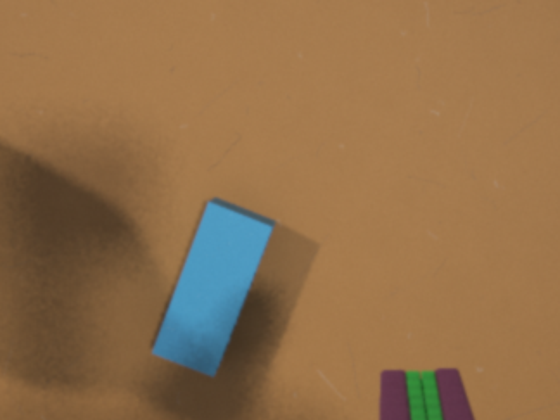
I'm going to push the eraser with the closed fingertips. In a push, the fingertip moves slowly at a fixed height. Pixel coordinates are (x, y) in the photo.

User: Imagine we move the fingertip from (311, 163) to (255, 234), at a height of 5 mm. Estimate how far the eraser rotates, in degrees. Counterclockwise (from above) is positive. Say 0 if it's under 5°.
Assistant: 0
